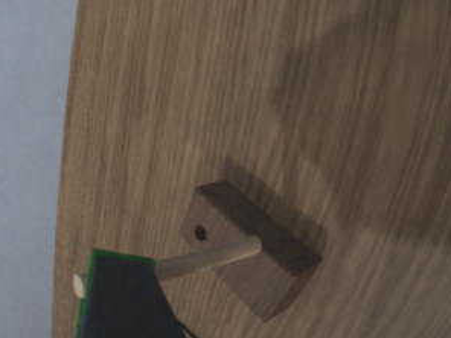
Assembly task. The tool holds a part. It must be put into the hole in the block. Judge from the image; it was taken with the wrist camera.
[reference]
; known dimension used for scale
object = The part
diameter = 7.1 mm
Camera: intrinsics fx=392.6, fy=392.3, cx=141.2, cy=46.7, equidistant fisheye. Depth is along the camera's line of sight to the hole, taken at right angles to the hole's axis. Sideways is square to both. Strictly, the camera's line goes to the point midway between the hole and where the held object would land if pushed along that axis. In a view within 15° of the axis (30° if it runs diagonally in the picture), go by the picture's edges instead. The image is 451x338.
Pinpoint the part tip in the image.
(254, 244)
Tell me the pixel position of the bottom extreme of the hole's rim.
(203, 241)
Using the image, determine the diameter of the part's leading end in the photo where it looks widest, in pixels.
18 px
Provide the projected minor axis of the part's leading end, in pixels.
13 px
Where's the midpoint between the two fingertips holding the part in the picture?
(116, 274)
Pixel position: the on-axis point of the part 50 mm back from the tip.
(139, 275)
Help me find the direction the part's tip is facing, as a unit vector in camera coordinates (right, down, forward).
[0.86, 0.10, 0.50]
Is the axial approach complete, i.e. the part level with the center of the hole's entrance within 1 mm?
Yes
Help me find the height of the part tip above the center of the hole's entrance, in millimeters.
0.5 mm
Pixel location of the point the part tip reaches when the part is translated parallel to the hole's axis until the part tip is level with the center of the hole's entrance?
(255, 244)
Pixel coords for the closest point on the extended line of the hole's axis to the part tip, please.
(199, 233)
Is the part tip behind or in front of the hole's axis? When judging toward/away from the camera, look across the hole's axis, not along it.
In front
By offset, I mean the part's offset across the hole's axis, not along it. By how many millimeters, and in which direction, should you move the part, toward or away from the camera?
28.2 mm away from the camera
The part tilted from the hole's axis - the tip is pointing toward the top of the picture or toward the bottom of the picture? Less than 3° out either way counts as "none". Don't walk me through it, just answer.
Down
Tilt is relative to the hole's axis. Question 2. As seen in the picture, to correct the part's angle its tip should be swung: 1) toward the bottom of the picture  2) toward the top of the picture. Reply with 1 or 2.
2
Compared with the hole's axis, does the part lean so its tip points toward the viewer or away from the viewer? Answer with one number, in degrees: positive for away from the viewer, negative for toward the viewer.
-1
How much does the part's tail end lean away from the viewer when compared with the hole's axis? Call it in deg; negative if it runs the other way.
1
